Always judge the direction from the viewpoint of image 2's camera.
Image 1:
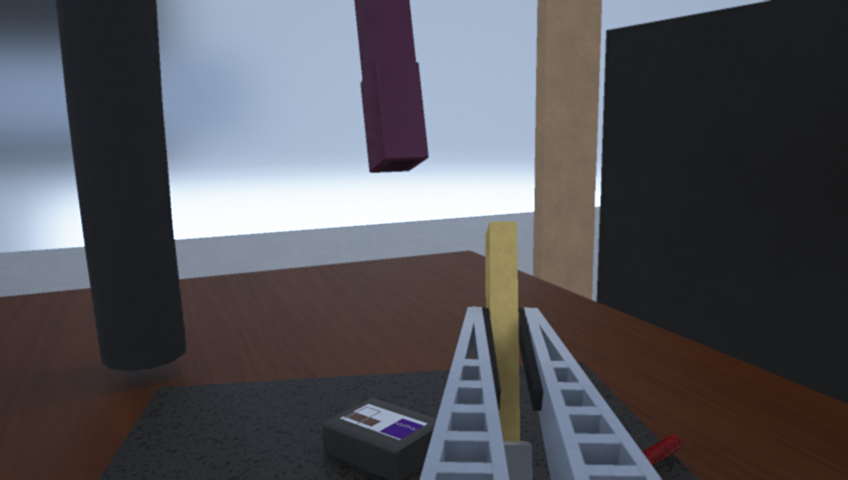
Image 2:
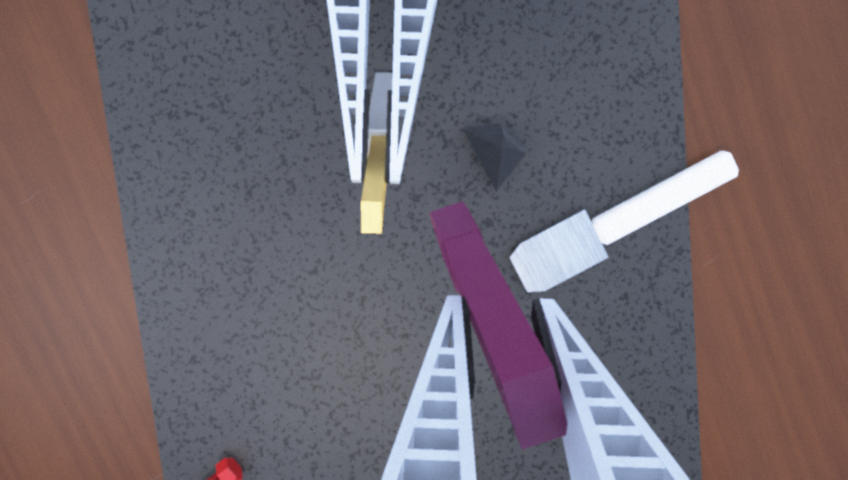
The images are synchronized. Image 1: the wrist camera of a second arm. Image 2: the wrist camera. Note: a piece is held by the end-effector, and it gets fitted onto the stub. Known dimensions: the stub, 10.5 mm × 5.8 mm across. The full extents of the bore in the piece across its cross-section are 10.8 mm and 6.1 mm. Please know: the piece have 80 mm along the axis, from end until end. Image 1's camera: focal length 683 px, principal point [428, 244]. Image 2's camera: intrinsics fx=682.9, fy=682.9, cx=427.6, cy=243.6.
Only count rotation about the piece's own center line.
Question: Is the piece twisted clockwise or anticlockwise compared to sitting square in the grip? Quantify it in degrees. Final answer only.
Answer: Anticlockwise, 18.6 degrees
